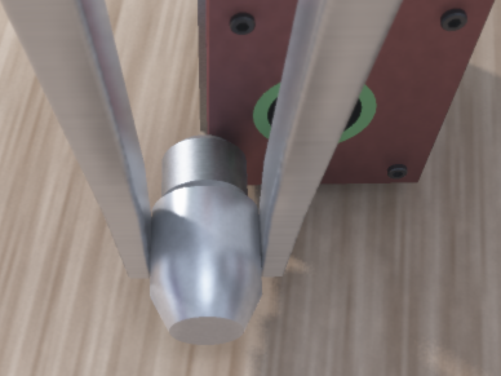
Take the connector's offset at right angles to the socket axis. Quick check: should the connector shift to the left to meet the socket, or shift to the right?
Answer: It should shift to the right.
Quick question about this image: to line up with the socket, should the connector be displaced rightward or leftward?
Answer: It should be displaced rightward.
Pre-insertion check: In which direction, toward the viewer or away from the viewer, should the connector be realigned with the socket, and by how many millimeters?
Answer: Toward the viewer, 10 mm
